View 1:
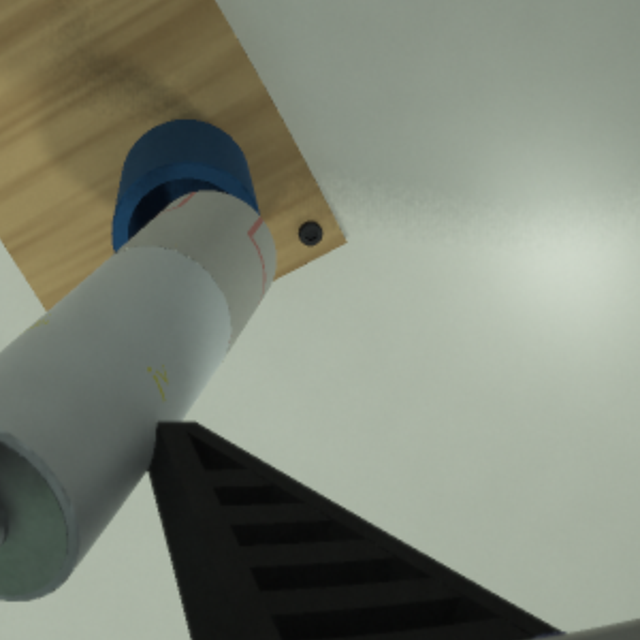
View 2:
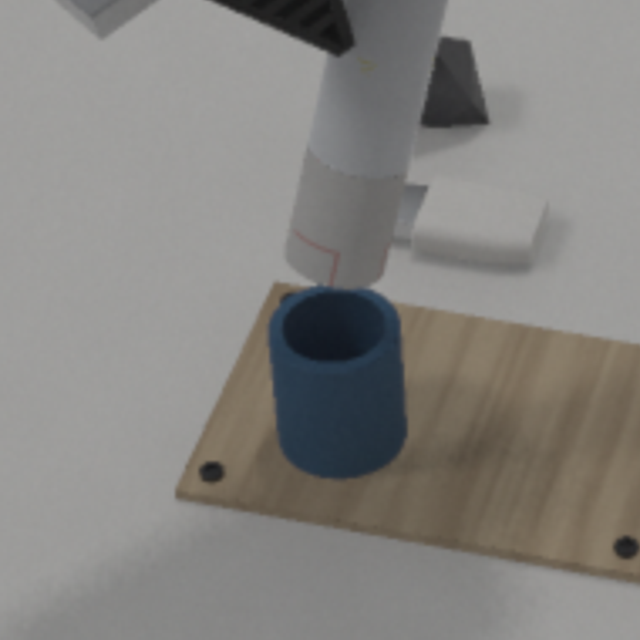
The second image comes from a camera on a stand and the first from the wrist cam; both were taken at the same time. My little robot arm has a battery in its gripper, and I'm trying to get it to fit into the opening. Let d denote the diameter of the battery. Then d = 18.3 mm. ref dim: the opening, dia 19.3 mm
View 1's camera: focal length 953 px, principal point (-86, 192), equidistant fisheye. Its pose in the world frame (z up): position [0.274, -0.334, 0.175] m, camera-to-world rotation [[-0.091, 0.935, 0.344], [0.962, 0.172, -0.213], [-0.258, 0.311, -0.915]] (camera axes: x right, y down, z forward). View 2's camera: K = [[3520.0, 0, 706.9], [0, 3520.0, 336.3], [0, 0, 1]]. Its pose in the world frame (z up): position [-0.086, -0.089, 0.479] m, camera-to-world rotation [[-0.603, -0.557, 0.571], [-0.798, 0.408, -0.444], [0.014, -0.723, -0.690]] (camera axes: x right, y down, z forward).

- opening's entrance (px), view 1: (187, 235)
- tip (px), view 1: (213, 254)
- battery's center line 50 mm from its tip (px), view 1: (56, 430)
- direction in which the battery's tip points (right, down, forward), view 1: [0.55, -0.27, 0.79]
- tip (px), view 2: (334, 263)
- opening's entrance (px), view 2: (334, 326)
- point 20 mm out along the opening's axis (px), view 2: (327, 246)
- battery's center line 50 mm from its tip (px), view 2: (389, 17)
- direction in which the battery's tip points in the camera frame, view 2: [-0.24, 0.83, 0.50]
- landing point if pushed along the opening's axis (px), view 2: (341, 349)
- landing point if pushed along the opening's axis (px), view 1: (208, 203)
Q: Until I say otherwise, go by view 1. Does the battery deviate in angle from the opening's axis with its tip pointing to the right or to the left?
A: right
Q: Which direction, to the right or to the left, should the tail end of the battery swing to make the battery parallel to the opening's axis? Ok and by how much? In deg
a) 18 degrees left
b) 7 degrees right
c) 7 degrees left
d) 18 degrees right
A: d
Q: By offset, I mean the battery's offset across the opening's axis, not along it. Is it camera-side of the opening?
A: Yes.
